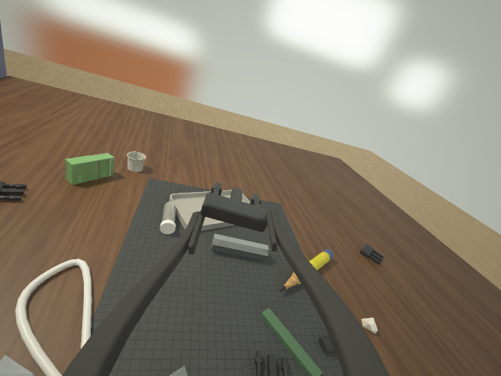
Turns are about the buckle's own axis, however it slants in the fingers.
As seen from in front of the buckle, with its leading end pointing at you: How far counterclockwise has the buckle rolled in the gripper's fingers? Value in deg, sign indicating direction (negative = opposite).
+20
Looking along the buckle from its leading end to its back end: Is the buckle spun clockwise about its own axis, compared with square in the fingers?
no
